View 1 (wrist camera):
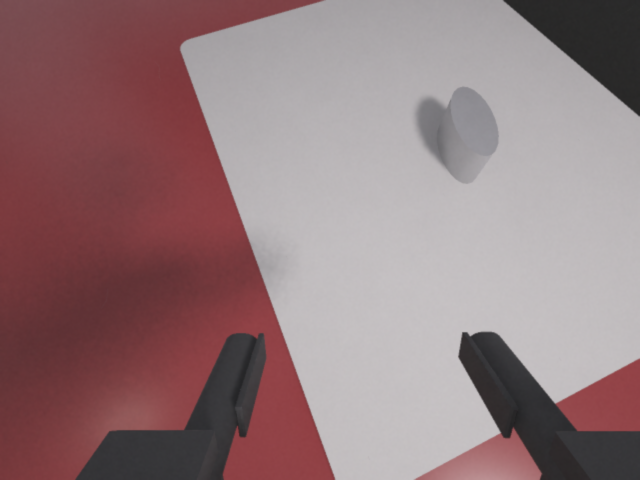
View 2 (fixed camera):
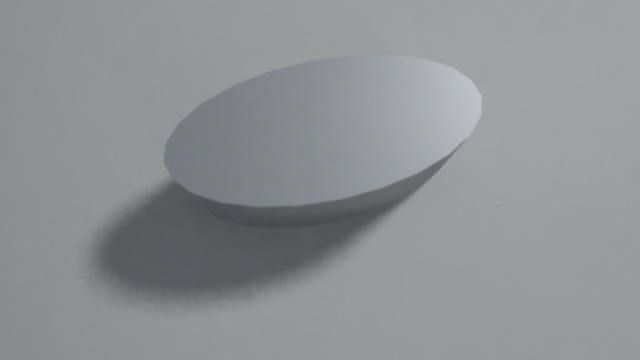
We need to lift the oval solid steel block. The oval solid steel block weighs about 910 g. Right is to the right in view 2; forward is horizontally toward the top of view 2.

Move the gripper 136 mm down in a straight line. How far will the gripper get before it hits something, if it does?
All the way
